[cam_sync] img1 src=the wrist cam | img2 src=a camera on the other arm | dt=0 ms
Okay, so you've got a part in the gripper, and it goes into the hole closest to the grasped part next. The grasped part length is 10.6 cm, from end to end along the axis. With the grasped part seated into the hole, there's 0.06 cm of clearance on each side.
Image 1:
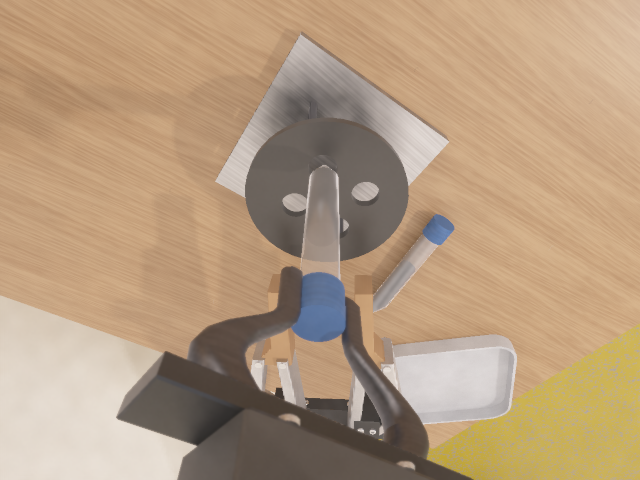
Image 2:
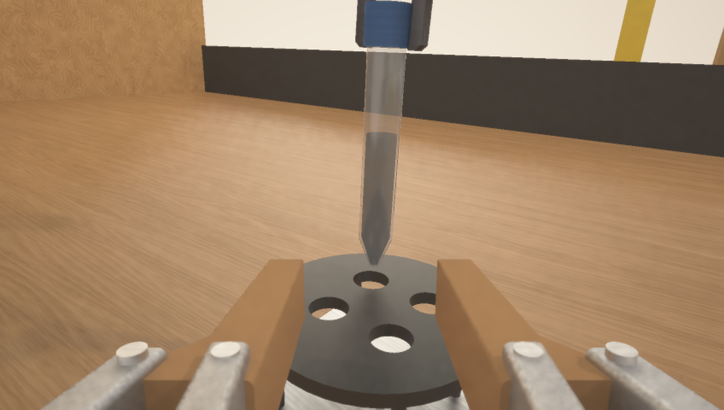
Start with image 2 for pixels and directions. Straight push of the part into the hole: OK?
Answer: Not yet. Shift the part 1 mm left and 3 mm closer to the camera. Then guide it straight in.
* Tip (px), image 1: (324, 168)
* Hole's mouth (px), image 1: (322, 168)
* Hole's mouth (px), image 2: (371, 279)
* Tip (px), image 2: (373, 265)
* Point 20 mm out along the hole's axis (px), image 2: (373, 238)
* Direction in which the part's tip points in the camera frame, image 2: [-0.04, 0.94, 0.33]
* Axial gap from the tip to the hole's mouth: 6 mm
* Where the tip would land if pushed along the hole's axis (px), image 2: (373, 276)
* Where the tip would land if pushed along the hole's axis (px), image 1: (324, 163)
